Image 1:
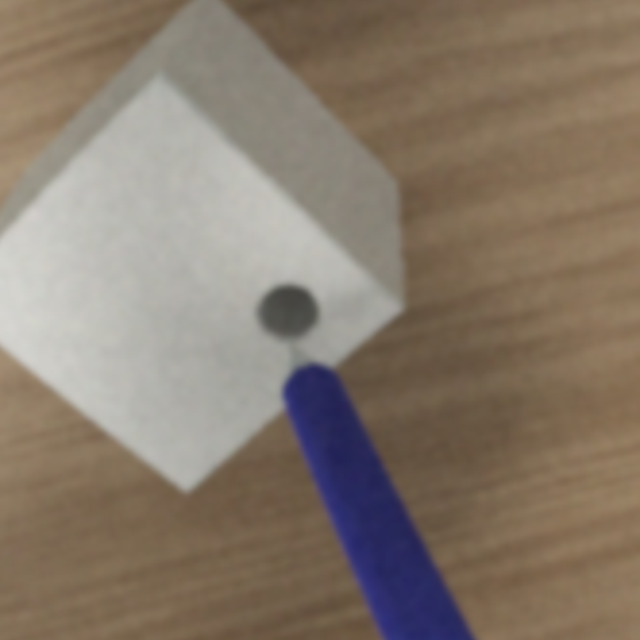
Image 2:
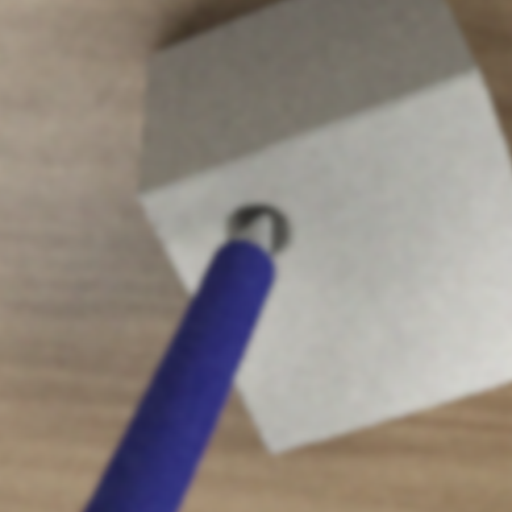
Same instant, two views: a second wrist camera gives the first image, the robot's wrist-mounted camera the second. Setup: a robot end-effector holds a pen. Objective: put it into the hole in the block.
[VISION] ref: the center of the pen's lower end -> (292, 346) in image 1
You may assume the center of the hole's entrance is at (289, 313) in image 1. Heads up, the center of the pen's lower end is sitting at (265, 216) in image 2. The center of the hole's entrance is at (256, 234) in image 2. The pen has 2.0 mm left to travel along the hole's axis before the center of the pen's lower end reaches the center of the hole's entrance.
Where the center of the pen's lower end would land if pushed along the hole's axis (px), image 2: (265, 208)
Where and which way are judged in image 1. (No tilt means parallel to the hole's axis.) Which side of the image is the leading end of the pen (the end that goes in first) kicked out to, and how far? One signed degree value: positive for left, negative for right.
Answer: 14°
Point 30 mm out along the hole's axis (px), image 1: (278, 444)
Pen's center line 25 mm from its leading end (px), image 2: (217, 328)
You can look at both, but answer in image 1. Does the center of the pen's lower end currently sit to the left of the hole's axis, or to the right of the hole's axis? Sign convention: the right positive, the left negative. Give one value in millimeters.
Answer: 0.8
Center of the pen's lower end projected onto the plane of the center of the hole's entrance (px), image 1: (292, 338)
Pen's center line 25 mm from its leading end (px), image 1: (334, 441)
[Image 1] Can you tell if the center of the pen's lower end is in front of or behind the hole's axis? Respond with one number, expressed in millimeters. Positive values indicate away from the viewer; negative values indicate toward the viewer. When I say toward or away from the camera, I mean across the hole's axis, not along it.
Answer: 3.9
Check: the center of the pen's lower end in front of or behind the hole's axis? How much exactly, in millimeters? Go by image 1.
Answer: Behind, 3.9 mm
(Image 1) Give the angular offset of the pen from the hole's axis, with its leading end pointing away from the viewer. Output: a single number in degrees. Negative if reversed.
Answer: 5
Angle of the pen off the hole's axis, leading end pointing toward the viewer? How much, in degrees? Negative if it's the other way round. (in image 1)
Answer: -5
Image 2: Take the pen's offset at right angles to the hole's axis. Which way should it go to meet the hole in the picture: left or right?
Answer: Left
